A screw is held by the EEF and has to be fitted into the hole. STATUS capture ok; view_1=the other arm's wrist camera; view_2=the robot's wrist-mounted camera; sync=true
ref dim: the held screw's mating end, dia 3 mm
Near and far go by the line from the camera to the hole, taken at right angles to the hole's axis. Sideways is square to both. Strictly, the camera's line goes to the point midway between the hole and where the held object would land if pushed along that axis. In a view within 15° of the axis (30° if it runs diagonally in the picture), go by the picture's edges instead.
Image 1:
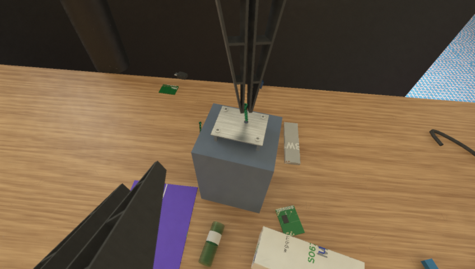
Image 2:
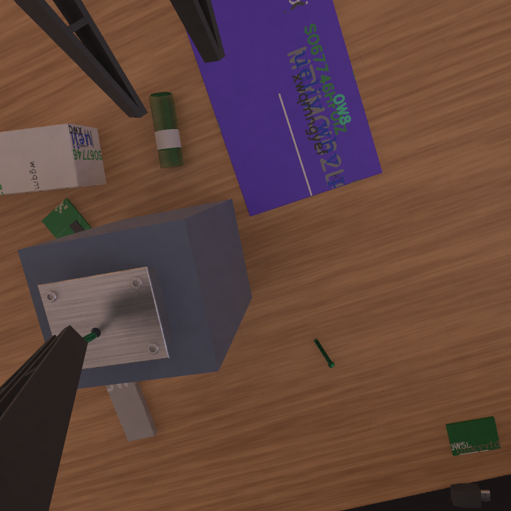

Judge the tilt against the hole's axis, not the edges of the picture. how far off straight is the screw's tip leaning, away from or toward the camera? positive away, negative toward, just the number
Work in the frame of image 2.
+8.6°

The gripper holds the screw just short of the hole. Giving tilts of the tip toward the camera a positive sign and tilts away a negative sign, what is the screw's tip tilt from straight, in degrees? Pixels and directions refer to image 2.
-8.6°

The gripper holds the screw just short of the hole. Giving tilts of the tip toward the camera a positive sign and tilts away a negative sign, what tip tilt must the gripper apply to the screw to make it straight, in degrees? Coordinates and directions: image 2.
+8.6°
